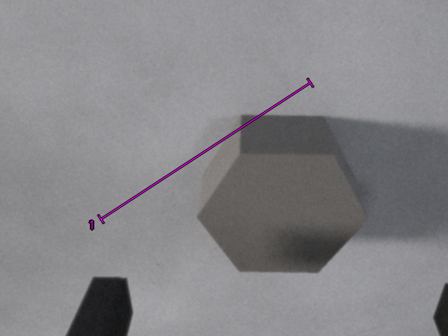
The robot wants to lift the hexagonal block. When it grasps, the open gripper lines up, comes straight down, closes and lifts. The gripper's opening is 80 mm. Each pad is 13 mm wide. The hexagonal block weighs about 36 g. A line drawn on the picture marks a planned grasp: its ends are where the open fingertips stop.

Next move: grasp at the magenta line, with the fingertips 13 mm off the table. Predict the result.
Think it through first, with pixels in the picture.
Open fingertips: [100, 219] and [310, 82]
Way in: clear.
The fingers overlap it by 10 mm from their tips.
They only catch its edge, so the first finger pushes it aside.
Answer: A finger catches its edge, and pushes it aside.
